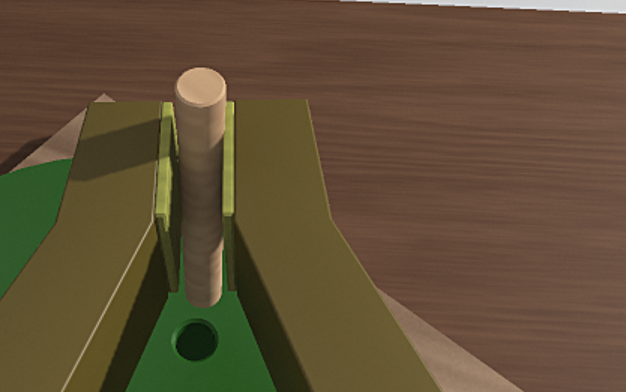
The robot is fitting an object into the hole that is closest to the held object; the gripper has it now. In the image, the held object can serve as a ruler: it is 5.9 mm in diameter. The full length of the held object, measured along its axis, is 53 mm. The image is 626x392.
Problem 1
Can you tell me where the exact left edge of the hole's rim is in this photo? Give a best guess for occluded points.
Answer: [174, 343]
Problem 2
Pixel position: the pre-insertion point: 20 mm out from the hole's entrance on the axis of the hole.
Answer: [186, 286]
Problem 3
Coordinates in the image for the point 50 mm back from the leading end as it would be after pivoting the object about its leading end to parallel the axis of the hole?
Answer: [180, 100]
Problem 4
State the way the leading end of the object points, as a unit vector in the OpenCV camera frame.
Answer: [-0.05, 0.63, 0.77]
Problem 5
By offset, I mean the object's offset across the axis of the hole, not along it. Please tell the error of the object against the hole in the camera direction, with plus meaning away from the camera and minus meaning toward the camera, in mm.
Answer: +2.7 mm
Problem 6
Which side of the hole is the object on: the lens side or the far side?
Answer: the far side
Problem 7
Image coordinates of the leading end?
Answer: [203, 292]
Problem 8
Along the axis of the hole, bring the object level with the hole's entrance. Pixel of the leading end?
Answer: [207, 323]
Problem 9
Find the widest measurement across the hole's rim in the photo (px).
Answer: 41 px
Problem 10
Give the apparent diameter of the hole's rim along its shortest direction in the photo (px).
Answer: 38 px
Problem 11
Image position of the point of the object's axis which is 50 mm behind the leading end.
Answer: [200, 99]
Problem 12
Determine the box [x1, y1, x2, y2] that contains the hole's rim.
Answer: [174, 321, 215, 359]
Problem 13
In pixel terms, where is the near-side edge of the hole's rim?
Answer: [197, 359]
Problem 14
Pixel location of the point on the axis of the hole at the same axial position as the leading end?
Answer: [190, 309]
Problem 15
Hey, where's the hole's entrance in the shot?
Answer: [195, 340]
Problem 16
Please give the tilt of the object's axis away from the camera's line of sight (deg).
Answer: 26.3°
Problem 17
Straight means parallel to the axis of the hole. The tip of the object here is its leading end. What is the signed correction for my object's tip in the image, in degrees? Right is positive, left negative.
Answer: 2.7°
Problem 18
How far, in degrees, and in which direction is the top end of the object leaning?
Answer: 2.7° to the right
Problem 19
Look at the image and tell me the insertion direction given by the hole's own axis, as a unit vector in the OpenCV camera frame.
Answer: [0.00, 0.63, 0.78]
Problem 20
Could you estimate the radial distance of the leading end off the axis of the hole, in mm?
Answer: 3.6 mm
